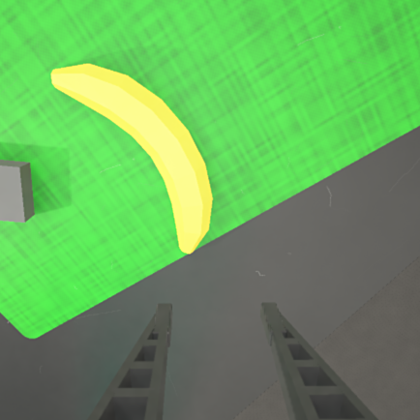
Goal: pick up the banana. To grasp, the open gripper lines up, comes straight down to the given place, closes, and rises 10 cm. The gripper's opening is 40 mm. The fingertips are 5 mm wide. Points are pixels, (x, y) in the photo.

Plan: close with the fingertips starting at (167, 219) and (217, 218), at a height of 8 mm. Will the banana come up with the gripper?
Yes.
